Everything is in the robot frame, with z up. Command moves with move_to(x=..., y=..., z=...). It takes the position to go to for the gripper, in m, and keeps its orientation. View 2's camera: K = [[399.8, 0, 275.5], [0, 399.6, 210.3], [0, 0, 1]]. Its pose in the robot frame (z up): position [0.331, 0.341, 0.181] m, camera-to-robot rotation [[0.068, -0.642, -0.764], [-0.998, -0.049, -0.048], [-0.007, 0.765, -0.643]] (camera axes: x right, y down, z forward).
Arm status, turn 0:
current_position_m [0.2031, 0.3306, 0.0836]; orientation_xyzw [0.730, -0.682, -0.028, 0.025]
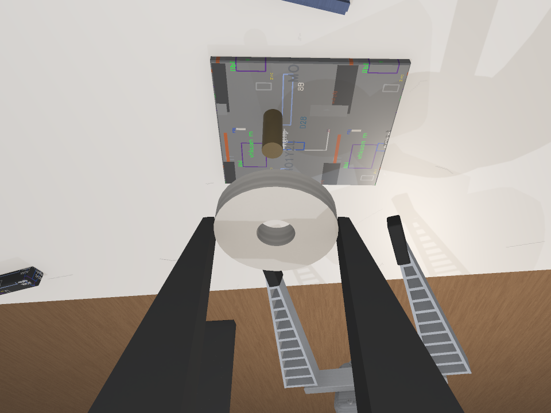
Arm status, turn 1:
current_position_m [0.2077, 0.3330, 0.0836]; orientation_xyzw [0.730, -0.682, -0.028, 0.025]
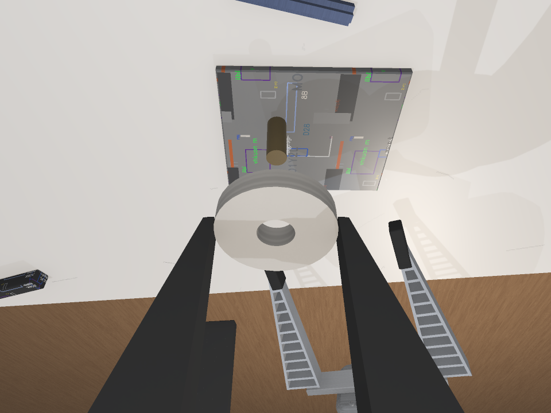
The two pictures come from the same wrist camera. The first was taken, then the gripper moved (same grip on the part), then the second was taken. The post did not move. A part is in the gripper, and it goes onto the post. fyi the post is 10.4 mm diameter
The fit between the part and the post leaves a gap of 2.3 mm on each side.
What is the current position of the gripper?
[0.2077, 0.3330, 0.0836]
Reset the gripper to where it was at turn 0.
move_to(x=0.2031, y=0.3306, z=0.0836)
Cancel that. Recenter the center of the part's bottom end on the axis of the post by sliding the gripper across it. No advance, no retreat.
move_to(x=0.1959, y=0.3324, z=0.0836)
